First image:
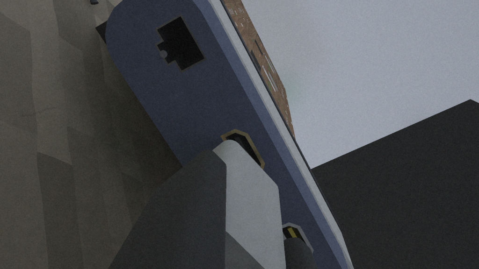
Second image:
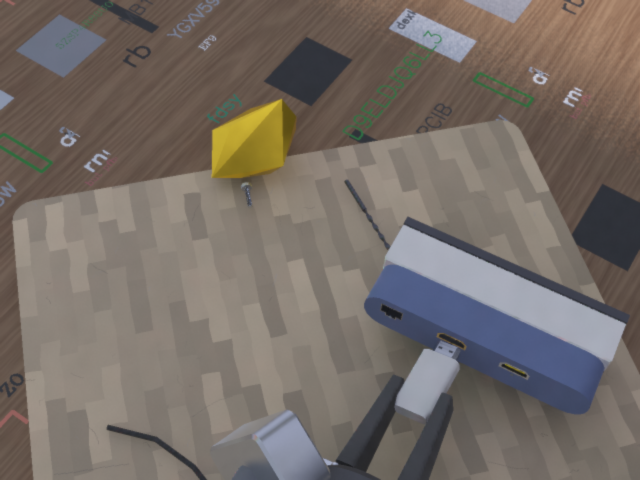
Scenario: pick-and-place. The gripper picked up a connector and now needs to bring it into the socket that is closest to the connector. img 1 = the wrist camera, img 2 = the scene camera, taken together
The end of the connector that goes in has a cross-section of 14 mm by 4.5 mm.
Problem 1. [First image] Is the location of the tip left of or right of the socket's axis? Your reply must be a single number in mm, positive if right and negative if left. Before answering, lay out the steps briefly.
Tip at (244, 159), socket at (245, 153)
Gap along the axis ≈ 3.5 mm
Pushed straight in, it lands at (244, 154)
Its miss has a component of 0.7 px left
Scale that way ≈ 3.41 px/mm
Offset = 0.7 / 3.41 = 0.2 mm
Final answer: -0.2
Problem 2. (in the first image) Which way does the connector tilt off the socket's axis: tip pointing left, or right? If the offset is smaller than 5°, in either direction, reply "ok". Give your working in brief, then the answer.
Tip at (244, 159)
30 mm back along its center line: (239, 218)
If it were straight, that would be at (242, 224)
The difference has a component of 3.1 px left
At about 4.7 px/mm, that's 3.1 / 4.7 = 0.7 mm
Its rear end leans asin(0.7 / 30) = 1° that way, so its tip points right
Final answer: ok
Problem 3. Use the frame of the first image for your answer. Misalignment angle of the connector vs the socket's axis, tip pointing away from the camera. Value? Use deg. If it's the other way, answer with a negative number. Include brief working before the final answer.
If it were straight, the connector would be seen about 27° from end-on
It's seen about 25° from end-on
Its rear end leans 27 - 25 = 2° closer to the camera, so its tip points farther from the camera
Final answer: +2
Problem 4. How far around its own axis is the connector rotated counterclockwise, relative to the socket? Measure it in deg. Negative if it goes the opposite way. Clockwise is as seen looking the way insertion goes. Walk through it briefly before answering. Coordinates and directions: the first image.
Across its tip, its midline runs from (228, 142) to (260, 176)
Matched to the socket, that would run from (232, 139) to (255, 179)
So it's rolled about 13° counterclockwise
Final answer: +13
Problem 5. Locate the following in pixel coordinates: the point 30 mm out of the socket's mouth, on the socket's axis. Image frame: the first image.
(243, 213)
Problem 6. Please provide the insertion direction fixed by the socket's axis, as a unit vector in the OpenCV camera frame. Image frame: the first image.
[0.03, -0.40, 0.92]
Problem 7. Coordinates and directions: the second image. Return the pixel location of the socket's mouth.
(451, 340)
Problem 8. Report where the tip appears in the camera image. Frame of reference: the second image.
(449, 345)
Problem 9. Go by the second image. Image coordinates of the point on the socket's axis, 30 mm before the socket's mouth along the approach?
(429, 385)
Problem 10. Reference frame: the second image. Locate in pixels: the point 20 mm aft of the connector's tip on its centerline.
(432, 374)
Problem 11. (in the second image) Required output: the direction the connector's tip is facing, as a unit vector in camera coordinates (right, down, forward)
[0.51, -0.71, 0.49]
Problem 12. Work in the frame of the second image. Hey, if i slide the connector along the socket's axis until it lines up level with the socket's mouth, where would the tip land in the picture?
(451, 340)
